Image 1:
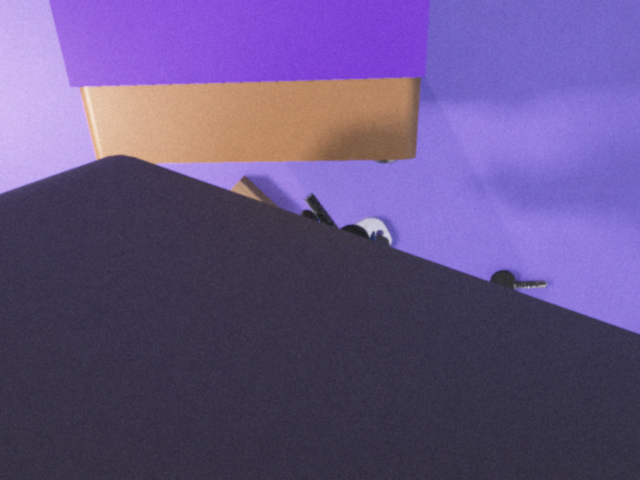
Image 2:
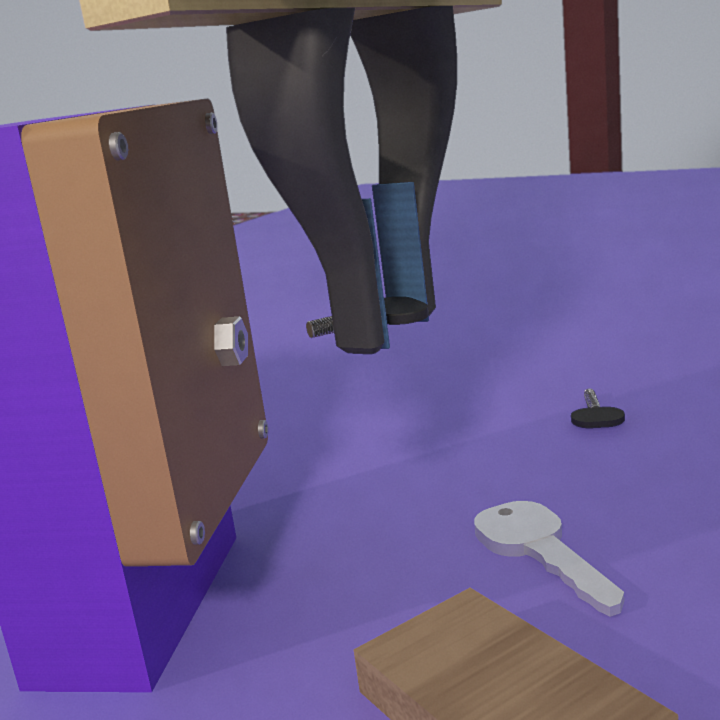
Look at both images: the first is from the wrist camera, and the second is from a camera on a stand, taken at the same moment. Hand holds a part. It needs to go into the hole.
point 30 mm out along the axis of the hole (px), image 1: (320, 230)
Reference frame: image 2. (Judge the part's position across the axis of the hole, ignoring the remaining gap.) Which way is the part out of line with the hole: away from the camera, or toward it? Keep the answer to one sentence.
It is out of line toward the camera.
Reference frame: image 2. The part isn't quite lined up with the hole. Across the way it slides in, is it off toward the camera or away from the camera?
toward
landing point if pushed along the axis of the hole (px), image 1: (305, 142)
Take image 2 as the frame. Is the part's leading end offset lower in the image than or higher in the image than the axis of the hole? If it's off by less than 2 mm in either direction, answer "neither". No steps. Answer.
neither
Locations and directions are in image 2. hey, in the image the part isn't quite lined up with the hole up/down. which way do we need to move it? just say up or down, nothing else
down
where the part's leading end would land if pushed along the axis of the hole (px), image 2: (235, 335)
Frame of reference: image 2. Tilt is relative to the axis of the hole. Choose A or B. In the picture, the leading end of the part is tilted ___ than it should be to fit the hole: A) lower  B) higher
A
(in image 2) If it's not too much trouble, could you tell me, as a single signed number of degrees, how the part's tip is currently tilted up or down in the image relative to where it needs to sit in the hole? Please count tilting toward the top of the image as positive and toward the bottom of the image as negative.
-8.3°
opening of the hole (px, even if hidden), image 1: (317, 140)
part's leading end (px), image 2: (309, 329)
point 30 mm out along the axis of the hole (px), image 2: (371, 331)
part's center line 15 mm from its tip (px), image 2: (370, 315)
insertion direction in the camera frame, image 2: [-0.98, 0.06, 0.19]
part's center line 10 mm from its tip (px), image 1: (325, 219)
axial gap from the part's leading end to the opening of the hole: 17.0 mm
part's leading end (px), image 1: (307, 195)
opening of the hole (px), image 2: (241, 340)
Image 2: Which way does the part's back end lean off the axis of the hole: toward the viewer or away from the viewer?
away
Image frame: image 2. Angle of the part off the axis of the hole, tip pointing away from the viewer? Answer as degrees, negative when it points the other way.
-33.5
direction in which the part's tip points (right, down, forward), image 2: [-0.90, 0.22, -0.38]
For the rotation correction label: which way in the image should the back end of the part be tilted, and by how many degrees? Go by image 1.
Left, 34.3°
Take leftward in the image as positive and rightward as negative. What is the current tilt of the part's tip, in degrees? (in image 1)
34.3°
